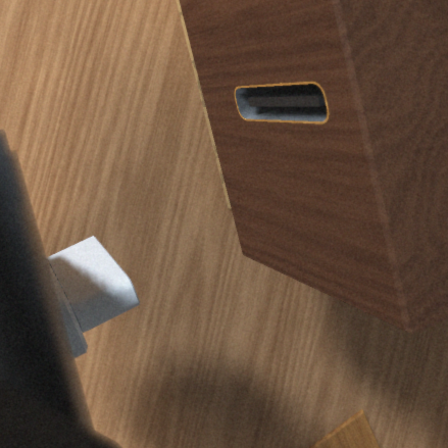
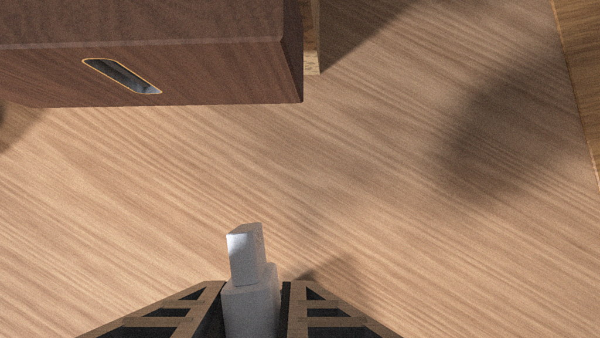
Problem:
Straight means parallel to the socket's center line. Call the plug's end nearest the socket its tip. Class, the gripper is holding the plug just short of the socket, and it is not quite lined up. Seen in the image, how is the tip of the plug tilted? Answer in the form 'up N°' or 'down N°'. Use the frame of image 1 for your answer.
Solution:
up 5.9°

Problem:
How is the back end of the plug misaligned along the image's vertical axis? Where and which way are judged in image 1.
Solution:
Tilted down

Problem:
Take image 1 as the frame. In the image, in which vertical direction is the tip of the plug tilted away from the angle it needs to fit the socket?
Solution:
Up

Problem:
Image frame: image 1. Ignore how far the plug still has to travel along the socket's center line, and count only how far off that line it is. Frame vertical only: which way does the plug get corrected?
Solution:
Toward the top

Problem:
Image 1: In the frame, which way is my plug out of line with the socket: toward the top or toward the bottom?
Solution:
bottom

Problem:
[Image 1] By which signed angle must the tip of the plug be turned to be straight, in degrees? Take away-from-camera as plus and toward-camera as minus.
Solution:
+5.1°

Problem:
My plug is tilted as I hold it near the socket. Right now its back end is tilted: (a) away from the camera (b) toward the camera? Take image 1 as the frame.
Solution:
a

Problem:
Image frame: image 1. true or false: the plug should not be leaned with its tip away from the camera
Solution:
false

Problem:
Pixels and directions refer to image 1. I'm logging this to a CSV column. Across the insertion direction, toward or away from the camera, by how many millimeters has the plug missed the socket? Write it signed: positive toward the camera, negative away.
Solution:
-18
